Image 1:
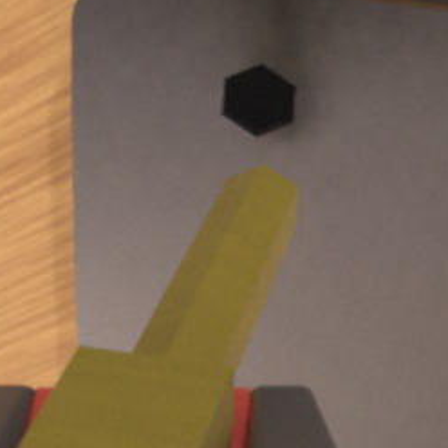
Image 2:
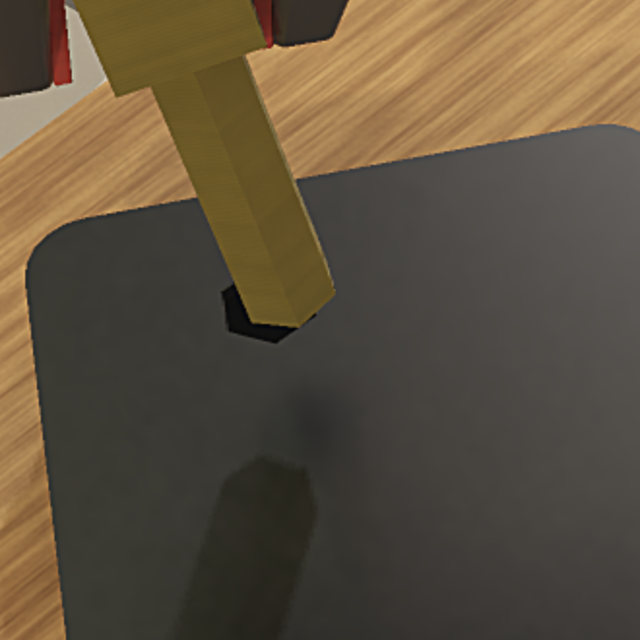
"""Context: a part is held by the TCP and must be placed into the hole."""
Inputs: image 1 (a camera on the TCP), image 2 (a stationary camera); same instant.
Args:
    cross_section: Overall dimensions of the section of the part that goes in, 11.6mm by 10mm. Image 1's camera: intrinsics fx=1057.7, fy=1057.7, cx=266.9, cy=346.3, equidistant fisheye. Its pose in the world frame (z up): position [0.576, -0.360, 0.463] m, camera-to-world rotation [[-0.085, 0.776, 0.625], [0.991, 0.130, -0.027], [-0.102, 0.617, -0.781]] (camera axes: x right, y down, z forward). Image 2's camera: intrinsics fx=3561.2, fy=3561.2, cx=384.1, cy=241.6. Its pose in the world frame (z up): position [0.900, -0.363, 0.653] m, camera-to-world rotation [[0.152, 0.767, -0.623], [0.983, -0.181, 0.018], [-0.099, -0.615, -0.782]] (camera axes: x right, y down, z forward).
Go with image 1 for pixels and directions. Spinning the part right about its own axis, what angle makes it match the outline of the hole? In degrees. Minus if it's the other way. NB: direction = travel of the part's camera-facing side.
4.8

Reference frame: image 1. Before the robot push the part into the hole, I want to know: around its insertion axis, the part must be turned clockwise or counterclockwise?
Clockwise

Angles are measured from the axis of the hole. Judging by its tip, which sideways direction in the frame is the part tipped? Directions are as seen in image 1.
Right

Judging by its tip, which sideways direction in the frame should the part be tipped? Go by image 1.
Left

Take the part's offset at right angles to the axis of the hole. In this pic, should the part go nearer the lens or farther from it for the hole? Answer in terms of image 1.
Nearer

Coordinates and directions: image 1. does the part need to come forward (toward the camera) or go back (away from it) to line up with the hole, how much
forward, 8.4 mm
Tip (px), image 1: (262, 200)
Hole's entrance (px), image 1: (258, 101)
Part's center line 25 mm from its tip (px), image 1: (215, 298)
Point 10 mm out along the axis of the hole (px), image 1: (250, 132)
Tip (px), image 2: (288, 289)
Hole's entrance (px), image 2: (268, 302)
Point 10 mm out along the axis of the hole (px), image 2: (257, 250)
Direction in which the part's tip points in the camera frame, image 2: [0.22, 0.60, 0.77]
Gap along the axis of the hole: 13.1 mm
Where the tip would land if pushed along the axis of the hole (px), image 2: (302, 357)
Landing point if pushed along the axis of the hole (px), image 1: (271, 156)

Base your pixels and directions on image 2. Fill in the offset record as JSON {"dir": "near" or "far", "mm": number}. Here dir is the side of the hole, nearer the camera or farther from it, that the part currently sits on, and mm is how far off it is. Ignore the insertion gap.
{"dir": "near", "mm": 8.9}
